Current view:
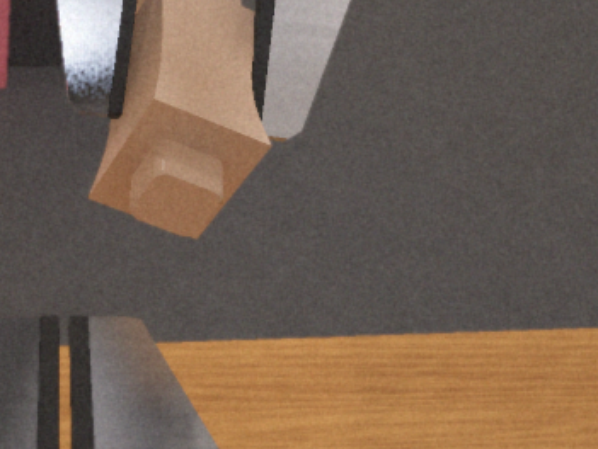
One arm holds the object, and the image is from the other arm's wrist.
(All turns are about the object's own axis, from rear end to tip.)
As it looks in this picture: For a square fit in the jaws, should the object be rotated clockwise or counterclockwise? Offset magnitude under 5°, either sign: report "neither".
Counterclockwise
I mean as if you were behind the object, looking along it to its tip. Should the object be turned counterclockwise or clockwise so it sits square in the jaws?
Clockwise
